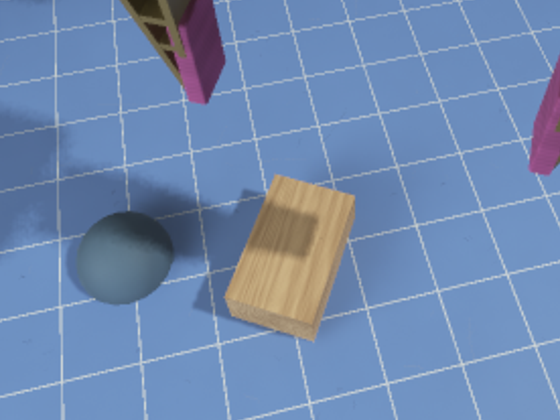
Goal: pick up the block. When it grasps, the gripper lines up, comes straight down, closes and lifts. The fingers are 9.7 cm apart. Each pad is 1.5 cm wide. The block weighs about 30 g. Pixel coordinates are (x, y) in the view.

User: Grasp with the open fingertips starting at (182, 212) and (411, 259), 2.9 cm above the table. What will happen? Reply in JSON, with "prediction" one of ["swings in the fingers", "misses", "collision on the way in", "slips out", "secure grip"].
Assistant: {"prediction": "misses"}
